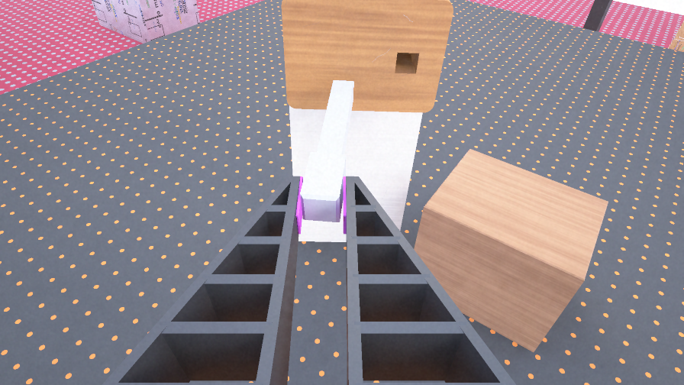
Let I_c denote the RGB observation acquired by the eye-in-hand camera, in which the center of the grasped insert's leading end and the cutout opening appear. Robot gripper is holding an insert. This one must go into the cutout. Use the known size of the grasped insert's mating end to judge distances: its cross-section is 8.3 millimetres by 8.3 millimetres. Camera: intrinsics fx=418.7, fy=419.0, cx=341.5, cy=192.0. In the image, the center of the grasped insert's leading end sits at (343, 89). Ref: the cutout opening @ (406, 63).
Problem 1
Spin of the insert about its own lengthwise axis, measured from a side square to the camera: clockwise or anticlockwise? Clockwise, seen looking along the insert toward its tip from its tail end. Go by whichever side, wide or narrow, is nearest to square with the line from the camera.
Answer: Anticlockwise

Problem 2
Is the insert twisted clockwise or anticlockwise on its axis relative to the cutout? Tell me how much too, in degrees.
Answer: 2° anticlockwise

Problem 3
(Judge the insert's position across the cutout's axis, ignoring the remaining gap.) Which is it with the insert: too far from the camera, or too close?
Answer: Too far from the camera, 2.6 mm.

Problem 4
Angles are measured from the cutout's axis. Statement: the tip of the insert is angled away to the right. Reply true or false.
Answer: true

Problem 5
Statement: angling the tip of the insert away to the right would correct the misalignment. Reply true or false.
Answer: false
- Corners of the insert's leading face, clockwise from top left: (333, 80), (353, 81), (353, 98), (333, 97)
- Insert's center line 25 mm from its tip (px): (336, 125)
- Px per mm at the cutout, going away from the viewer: 2.2
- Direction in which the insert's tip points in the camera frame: [0.11, -0.71, 0.69]
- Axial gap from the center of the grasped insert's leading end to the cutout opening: 9.0 mm
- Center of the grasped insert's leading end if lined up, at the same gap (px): (409, 73)
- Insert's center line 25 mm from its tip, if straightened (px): (343, 122)
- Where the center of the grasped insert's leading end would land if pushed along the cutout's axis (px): (343, 79)
